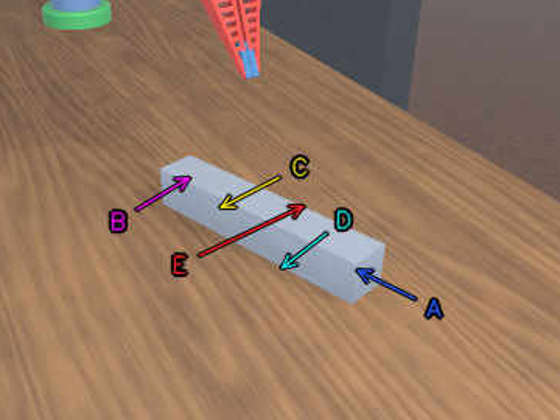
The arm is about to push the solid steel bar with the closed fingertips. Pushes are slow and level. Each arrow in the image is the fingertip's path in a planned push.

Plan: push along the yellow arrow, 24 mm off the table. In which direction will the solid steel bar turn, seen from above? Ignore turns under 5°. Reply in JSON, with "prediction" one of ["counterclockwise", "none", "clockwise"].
{"prediction": "counterclockwise"}
